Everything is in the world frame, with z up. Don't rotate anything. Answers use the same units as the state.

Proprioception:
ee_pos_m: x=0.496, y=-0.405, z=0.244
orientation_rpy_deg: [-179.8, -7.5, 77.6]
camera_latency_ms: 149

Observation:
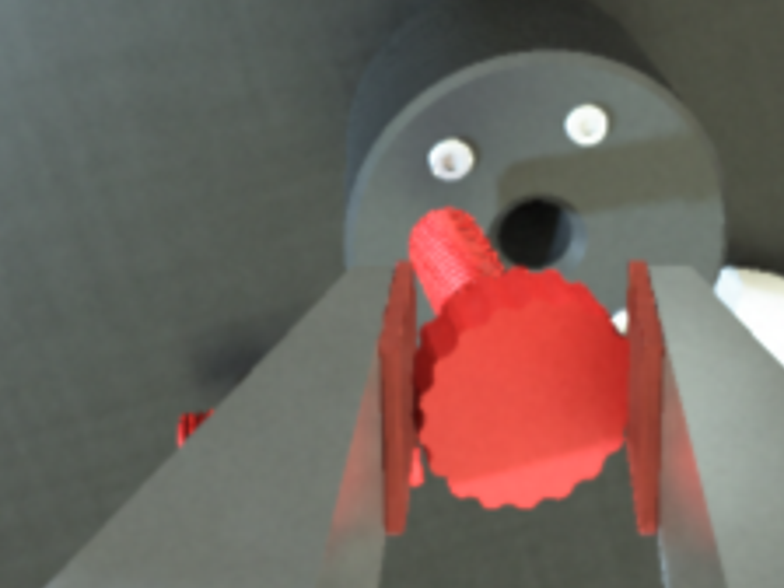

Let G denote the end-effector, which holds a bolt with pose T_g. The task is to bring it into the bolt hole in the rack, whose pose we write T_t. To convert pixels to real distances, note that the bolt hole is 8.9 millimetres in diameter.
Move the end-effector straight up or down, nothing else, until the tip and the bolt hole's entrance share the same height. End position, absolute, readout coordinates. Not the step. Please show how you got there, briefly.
Now at x=0.496, y=-0.405, z=0.244
Move by x=0.000, y=0.000, z=-0.009
x: 0.496 + 0.000 = 0.496
y: -0.405 + 0.000 = -0.405
z: 0.244 - 0.009 = 0.235
Final answer: x=0.496, y=-0.405, z=0.235
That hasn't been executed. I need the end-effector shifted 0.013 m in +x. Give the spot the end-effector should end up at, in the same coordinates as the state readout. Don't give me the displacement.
x=0.509, y=-0.405, z=0.244
